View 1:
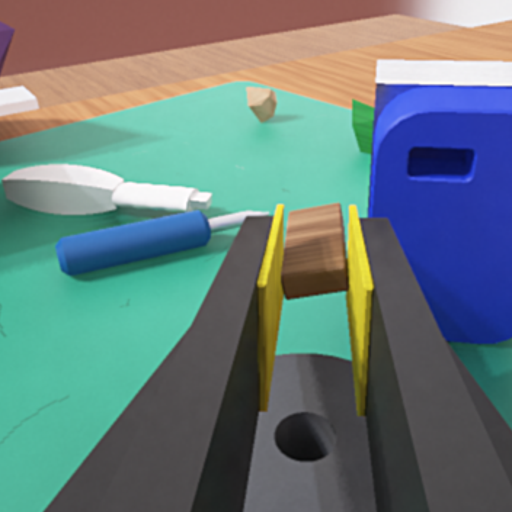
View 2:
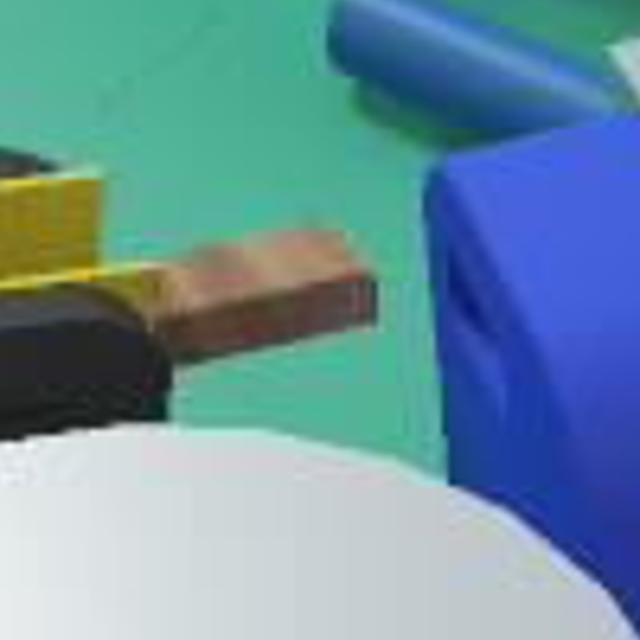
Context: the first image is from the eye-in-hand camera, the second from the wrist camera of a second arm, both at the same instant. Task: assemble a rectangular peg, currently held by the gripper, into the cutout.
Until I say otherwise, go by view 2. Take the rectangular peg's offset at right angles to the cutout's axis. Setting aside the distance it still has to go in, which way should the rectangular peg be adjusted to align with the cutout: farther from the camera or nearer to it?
Nearer
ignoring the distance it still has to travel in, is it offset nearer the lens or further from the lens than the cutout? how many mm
further from the lens, 27.3 mm
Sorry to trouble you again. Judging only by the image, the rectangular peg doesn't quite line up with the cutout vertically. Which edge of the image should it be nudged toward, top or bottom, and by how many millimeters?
Bottom, 7.1 mm
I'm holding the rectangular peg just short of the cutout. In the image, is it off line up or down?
up
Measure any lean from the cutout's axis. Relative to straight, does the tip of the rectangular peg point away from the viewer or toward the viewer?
away
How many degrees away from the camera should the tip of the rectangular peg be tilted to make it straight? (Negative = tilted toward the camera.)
-8°
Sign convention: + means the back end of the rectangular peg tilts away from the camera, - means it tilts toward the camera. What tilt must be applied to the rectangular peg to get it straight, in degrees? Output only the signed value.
+8
